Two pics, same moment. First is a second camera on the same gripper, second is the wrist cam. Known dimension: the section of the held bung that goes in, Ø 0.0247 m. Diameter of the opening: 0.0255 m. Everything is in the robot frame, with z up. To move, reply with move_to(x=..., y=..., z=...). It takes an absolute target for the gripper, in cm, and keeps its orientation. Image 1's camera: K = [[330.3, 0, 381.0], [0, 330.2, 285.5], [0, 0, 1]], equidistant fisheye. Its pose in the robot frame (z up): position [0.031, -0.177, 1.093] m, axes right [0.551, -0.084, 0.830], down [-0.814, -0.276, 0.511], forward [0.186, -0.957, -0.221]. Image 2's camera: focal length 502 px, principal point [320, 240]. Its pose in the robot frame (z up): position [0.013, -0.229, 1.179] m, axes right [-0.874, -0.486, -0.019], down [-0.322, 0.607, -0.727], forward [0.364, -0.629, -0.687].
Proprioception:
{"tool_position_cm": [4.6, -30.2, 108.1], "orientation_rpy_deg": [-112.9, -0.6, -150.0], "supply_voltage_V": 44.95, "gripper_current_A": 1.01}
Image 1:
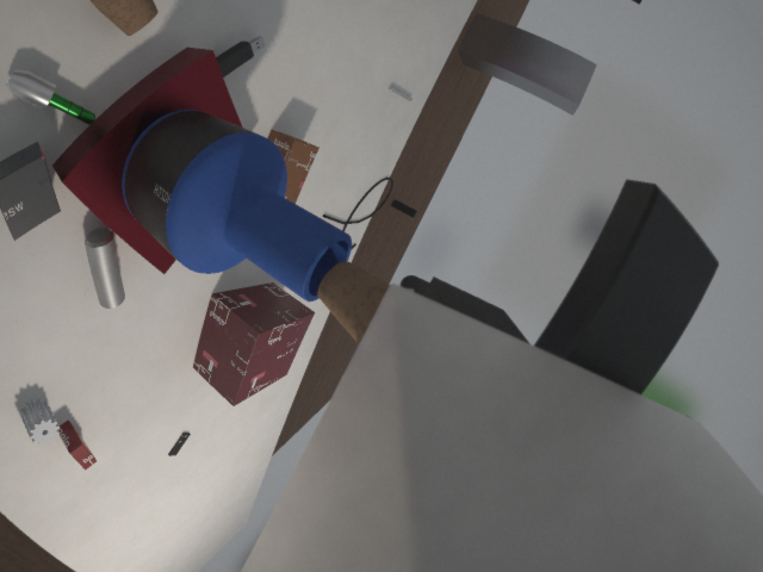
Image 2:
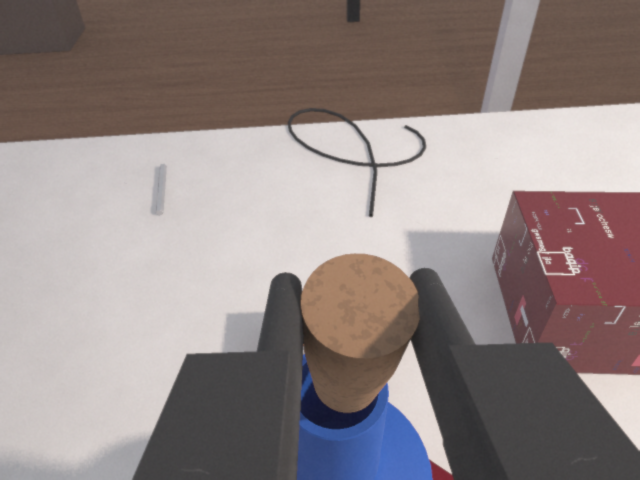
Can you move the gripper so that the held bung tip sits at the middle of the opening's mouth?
move_to(x=4.9, y=-30.1, z=107.6)
